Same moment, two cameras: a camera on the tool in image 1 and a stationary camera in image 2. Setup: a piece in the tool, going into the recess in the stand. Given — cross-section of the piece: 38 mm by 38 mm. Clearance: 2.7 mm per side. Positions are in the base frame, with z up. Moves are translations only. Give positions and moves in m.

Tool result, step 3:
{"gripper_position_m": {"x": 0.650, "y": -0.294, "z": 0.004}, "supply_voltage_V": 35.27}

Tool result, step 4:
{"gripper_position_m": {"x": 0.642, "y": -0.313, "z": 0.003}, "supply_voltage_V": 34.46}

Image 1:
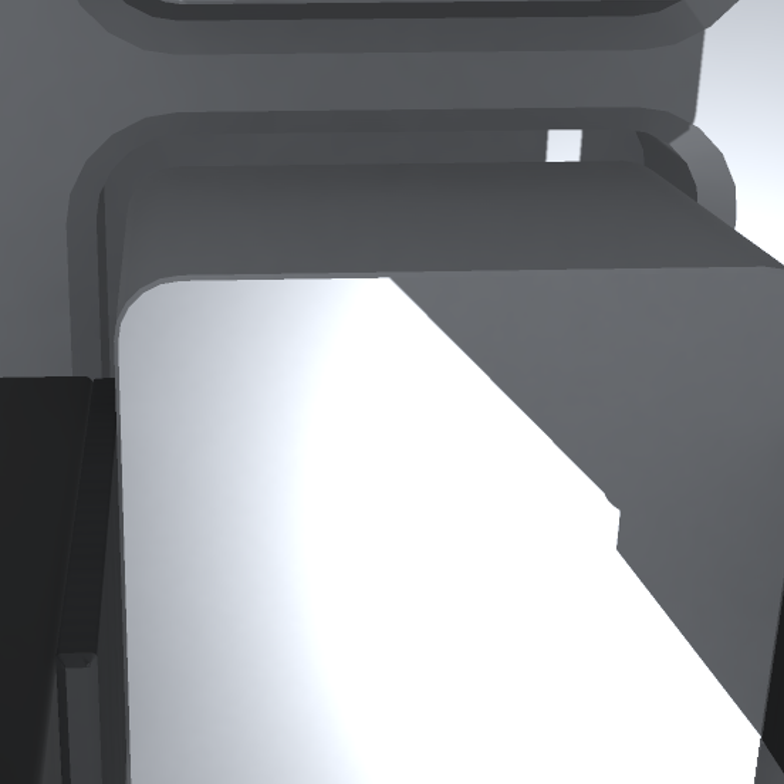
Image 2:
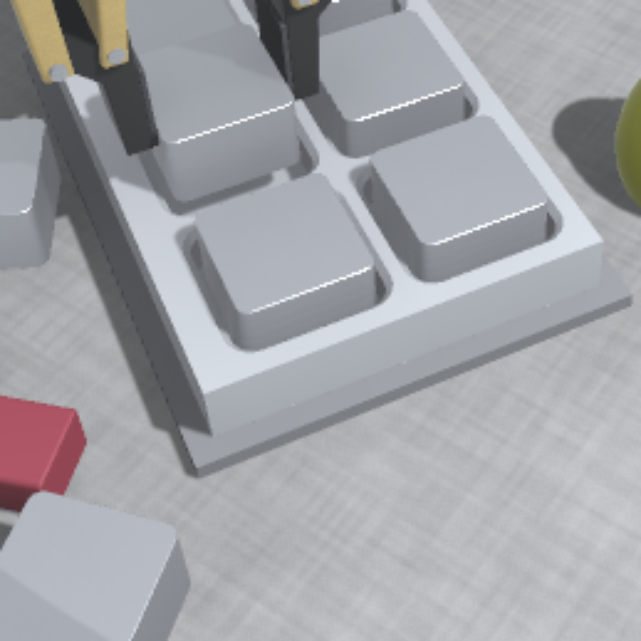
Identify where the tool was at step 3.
{"x": 0.650, "y": -0.294, "z": 0.004}
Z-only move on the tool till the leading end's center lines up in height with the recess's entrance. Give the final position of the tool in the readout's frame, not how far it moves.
{"x": 0.642, "y": -0.313, "z": 0.003}
